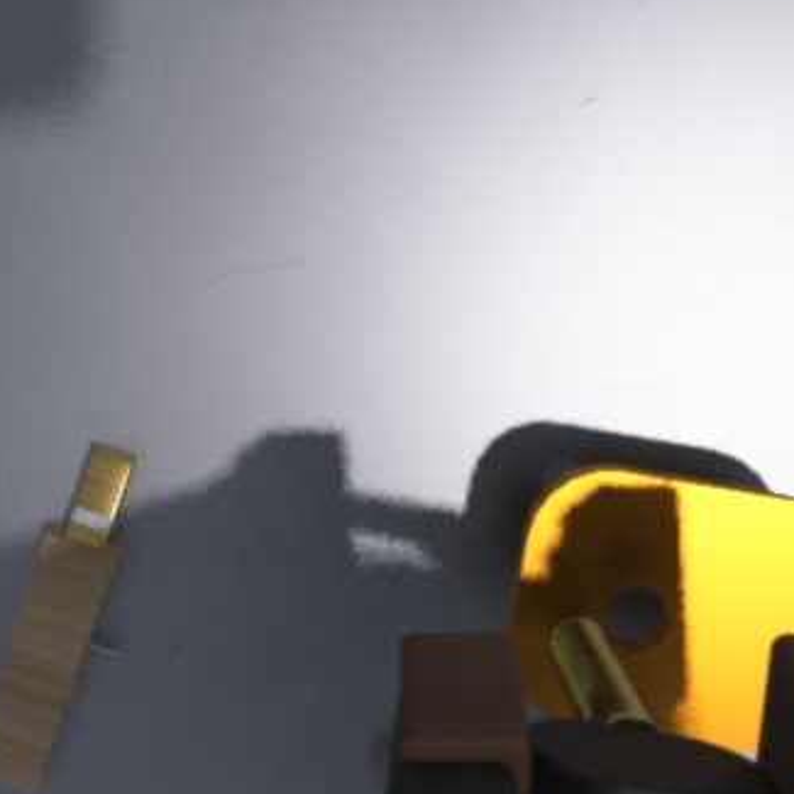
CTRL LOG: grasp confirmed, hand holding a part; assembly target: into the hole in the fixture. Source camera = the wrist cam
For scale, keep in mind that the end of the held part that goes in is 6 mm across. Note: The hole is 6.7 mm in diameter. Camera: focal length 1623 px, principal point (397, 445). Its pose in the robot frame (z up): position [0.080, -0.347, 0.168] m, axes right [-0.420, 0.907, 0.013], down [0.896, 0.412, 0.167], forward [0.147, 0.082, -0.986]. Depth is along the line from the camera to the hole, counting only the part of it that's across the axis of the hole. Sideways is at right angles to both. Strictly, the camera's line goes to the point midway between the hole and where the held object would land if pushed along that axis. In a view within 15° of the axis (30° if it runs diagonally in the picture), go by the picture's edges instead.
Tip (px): (577, 645)
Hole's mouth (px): (637, 620)
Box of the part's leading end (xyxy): [548, 617, 606, 673]
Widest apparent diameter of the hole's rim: 65 px
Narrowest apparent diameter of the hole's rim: 62 px
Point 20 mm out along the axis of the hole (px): (672, 681)
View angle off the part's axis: 18.7°
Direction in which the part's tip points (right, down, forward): [-0.04, -0.17, 0.99]
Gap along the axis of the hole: 6 mm
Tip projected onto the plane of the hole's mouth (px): (570, 628)
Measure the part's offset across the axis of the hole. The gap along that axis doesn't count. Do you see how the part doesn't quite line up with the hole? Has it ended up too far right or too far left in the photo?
It's ended up too far left.
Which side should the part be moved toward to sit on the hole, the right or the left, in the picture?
right
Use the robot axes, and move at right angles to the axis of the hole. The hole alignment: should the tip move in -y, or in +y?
+y
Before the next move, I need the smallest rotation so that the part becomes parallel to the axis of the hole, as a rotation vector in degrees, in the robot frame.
[1, 1, 0]
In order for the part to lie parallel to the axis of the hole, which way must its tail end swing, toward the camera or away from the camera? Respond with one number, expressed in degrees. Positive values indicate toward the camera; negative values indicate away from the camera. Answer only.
0.7
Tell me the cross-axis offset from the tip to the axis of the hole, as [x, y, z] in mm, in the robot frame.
[-3.6, 5.8, 0.0]
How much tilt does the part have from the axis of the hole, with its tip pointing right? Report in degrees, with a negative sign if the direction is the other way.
-1.3
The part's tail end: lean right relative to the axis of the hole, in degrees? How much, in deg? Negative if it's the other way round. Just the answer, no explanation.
1.3
